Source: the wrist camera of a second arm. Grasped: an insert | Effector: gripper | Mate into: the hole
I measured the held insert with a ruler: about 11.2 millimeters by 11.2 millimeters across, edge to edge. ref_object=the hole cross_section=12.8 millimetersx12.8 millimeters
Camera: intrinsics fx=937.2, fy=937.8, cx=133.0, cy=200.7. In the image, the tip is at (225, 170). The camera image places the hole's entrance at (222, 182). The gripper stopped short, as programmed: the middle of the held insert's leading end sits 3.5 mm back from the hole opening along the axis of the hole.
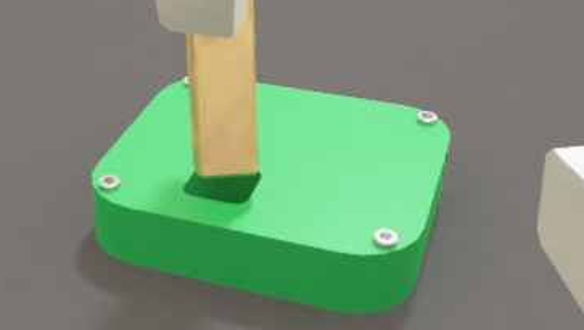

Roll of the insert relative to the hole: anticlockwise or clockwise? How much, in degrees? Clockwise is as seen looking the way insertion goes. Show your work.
Across its tip, its midline runs from (198, 173) to (251, 168)
Matched to the hole, that would run from (200, 170) to (250, 171)
So it's rolled about 27° anticlockwise
Final answer: anticlockwise, 27 degrees
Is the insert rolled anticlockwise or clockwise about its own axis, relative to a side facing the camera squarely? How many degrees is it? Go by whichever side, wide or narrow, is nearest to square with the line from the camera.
anticlockwise, 8 degrees
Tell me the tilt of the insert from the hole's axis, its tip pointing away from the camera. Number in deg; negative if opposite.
-18
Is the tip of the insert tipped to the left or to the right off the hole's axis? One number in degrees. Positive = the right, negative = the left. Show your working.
Tip at (225, 170)
20 mm back along its center line: (220, 62)
If it were straight, that would be at (227, 72)
The difference has a component of 7.1 px to the left
At about 5.69 px/mm, that's 7.1 / 5.69 = 1.2 mm
Its upper end leans asin(1.2 / 20) = 3° that way, so its tip points to the right
Final answer: +3
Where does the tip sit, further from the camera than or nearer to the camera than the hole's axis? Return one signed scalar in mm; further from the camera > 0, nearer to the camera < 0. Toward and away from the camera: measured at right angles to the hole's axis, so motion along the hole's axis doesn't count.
-1.6
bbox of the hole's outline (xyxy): [178, 159, 265, 206]
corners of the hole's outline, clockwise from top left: (202, 159), (265, 171), (244, 206), (178, 193)
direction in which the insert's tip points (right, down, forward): [0.07, 0.96, 0.26]
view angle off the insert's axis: 77 degrees
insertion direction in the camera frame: [0.04, 0.83, 0.55]
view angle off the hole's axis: 58 degrees
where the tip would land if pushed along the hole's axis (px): (225, 186)
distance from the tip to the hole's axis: 1.7 mm
